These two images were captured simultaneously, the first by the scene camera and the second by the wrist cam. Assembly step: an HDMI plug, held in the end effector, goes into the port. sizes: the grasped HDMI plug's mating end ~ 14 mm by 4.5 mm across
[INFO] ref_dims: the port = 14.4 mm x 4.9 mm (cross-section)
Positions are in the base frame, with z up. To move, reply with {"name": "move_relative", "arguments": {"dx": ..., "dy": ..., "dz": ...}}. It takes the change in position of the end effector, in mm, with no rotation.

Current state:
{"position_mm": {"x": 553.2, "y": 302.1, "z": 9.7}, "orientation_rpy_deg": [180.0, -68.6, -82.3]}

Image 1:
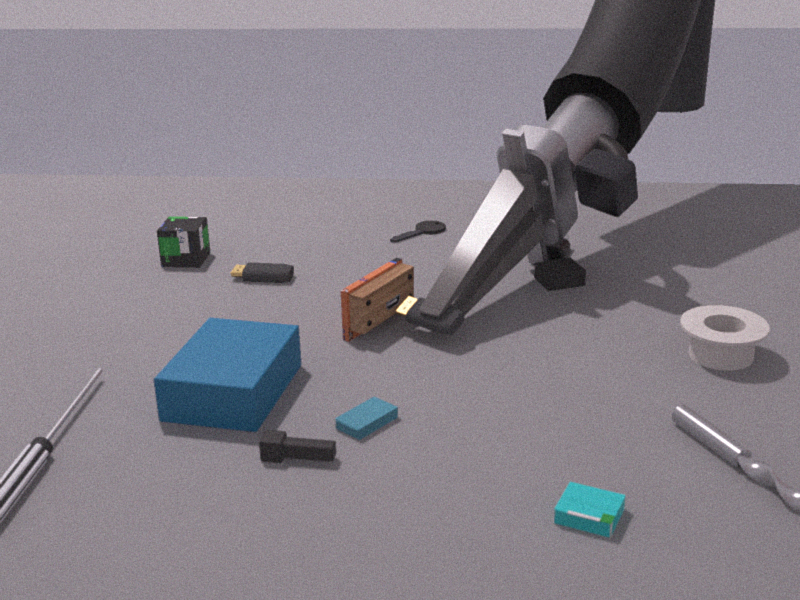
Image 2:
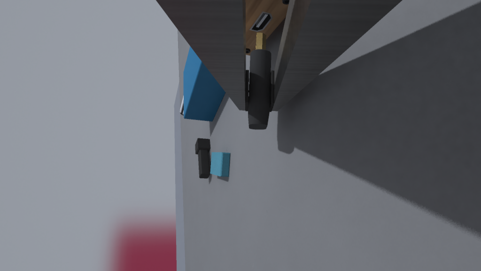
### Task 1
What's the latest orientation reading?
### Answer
[180.0, -68.6, -82.3]
